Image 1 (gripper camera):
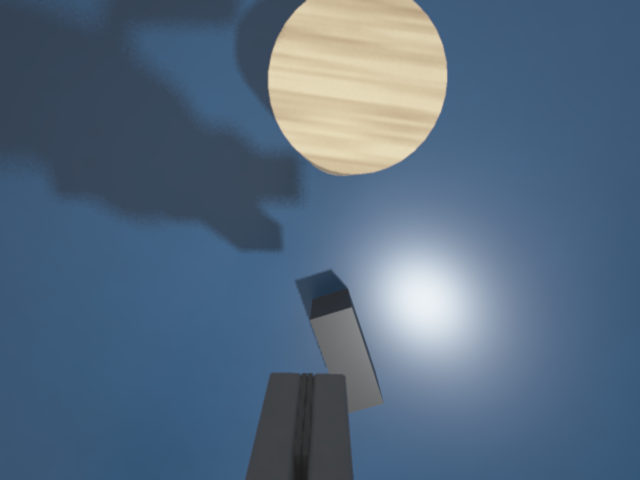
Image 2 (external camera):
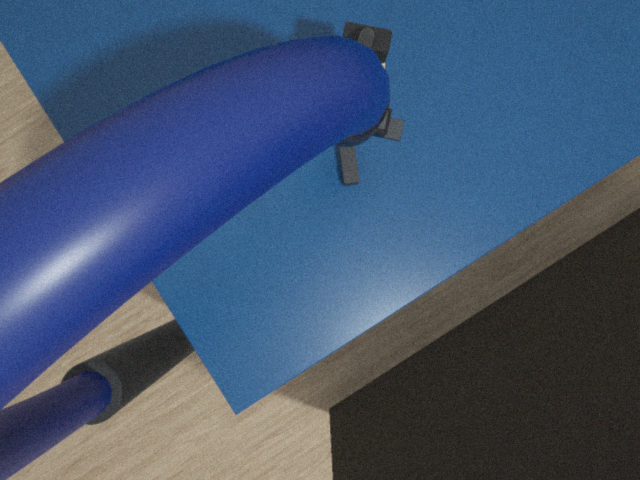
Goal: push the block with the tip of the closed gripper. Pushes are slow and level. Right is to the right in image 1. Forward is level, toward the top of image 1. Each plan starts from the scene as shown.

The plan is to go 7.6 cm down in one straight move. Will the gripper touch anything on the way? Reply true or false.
true

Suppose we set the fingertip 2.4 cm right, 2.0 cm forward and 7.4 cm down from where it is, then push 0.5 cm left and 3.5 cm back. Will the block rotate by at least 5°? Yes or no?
Yes

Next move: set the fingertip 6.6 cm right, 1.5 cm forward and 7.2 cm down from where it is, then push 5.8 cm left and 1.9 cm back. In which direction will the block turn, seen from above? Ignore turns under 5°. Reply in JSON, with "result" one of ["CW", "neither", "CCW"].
{"result": "CCW"}

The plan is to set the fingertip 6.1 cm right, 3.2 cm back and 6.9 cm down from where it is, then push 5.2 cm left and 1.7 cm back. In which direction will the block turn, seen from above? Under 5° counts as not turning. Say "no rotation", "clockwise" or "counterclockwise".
clockwise

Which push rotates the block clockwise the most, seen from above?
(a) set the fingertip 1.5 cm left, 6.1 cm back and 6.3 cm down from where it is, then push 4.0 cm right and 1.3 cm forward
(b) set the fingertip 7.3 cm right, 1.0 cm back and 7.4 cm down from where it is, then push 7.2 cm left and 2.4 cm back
(b)

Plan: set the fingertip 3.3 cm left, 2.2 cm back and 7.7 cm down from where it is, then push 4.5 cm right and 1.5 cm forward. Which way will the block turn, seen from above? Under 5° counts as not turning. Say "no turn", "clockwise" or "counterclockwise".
clockwise

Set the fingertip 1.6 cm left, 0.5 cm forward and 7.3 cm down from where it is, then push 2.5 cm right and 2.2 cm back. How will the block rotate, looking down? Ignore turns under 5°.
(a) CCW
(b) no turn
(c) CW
c

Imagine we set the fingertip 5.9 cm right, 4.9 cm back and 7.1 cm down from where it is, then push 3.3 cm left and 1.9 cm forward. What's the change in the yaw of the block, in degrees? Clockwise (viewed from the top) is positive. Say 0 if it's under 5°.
19

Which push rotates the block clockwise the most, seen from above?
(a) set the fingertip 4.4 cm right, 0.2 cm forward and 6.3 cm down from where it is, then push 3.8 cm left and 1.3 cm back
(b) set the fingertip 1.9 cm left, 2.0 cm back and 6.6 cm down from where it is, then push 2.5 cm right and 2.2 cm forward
(b)
